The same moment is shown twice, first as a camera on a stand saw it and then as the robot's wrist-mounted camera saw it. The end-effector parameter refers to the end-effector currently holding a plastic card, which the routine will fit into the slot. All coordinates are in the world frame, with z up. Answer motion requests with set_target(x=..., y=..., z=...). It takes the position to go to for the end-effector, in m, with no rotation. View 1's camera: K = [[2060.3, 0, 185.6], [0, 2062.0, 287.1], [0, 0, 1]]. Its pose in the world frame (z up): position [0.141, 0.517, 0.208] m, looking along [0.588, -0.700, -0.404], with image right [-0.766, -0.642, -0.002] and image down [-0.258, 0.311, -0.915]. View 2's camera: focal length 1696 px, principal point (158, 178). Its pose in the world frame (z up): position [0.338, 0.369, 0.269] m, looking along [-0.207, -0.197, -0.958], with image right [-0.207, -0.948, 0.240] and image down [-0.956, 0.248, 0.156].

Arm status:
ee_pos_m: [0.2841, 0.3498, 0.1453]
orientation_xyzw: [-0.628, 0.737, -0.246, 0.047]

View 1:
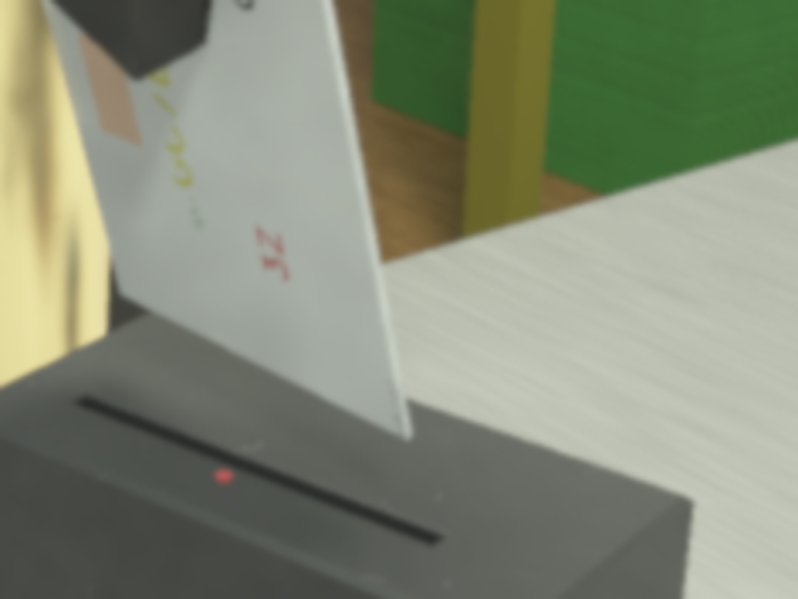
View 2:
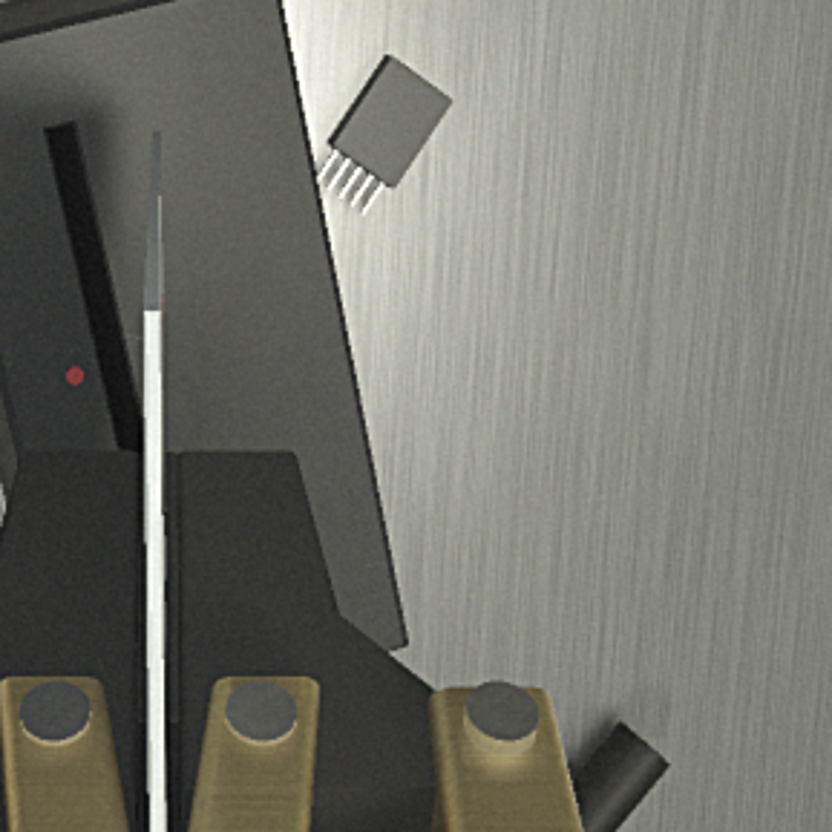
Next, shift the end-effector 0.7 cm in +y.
set_target(x=0.2841, y=0.3568, z=0.1453)

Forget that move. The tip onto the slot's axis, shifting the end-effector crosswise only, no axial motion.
set_target(x=0.2832, y=0.3521, z=0.1453)
